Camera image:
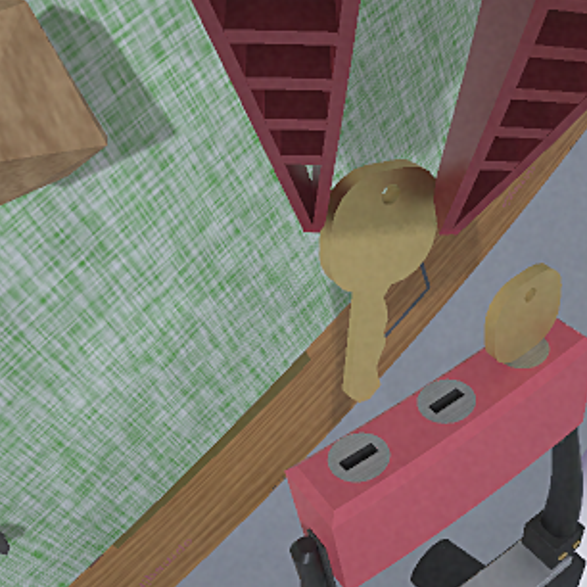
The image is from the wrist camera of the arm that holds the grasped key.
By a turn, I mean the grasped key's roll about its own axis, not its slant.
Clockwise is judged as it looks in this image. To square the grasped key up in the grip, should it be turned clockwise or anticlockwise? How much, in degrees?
27 degrees clockwise
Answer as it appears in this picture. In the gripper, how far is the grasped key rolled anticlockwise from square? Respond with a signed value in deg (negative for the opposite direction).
27
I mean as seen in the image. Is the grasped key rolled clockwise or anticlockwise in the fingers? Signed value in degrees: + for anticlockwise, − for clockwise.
27
